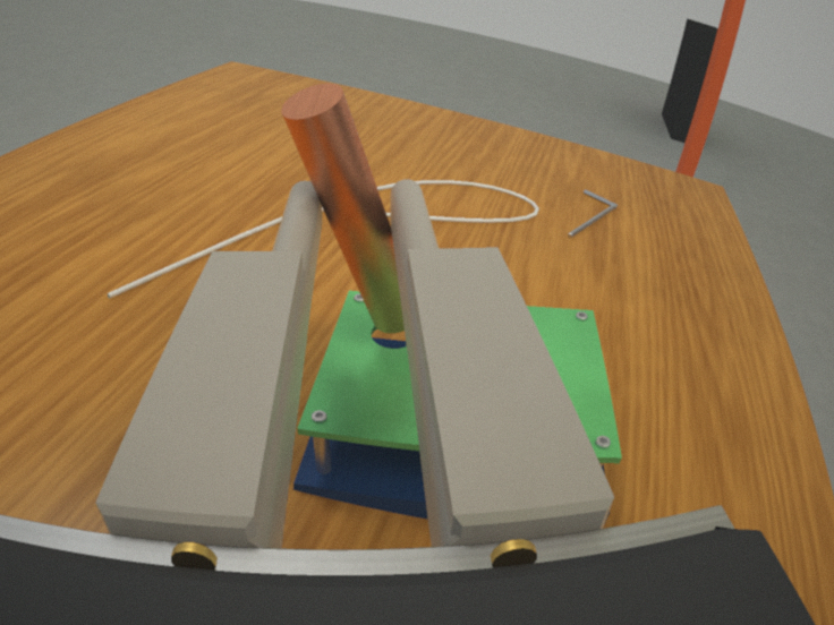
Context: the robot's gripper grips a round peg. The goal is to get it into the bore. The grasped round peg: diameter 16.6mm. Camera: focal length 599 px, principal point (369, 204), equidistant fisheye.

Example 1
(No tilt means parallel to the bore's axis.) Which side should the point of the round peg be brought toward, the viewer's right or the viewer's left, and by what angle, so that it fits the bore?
The viewer's left, 15°
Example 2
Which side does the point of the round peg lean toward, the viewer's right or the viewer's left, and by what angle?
The viewer's right, 15°
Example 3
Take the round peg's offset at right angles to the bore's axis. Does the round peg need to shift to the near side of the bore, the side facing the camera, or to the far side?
far
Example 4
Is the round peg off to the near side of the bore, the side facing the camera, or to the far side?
near
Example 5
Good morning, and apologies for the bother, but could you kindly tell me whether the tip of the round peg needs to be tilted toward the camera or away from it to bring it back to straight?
Toward
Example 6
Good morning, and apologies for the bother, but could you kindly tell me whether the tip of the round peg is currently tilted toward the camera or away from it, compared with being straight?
Away
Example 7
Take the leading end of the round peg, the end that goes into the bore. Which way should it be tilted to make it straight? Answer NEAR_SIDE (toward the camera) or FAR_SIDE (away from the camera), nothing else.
NEAR_SIDE
